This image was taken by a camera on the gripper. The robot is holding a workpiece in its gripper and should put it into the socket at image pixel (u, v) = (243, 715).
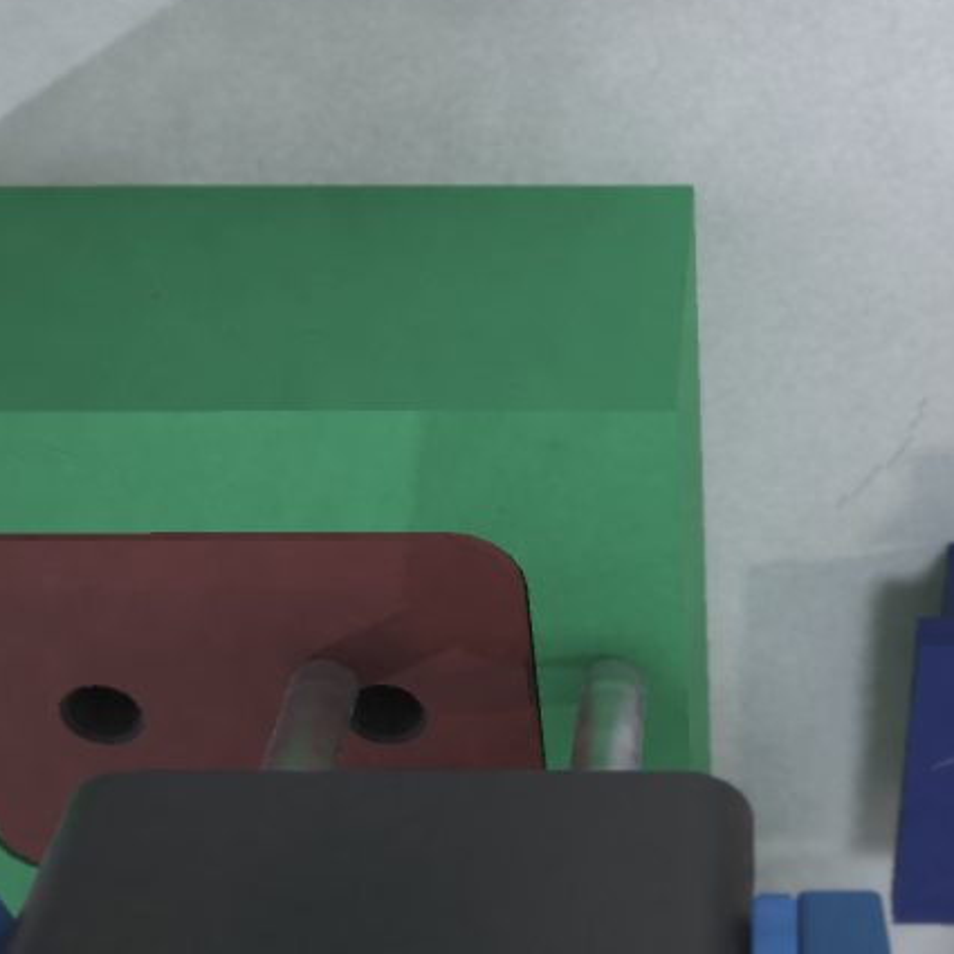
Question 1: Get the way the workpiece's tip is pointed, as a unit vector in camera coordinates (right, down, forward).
[0.00, -0.51, 0.86]
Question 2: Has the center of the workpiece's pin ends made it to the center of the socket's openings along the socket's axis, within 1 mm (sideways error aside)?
Yes
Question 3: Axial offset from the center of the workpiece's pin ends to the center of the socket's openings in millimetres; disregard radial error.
0.2 mm
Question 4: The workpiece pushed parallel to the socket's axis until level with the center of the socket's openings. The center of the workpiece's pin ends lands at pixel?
[471, 676]
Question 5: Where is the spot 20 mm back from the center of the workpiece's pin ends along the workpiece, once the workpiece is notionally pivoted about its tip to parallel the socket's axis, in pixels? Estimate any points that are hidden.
[419, 937]
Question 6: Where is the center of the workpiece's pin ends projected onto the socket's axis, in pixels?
[242, 717]
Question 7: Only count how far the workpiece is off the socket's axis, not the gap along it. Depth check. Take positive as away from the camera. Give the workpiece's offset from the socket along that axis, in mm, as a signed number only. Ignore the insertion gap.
-8.3
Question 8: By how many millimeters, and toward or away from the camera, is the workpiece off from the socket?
8.3 mm toward the camera.
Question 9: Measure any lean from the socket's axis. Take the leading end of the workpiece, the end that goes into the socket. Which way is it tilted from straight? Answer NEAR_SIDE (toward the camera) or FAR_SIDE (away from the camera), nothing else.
FAR_SIDE
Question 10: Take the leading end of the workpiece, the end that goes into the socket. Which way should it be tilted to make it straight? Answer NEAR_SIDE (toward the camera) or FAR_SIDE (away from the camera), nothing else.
NEAR_SIDE
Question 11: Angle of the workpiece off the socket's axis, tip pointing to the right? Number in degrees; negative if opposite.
1
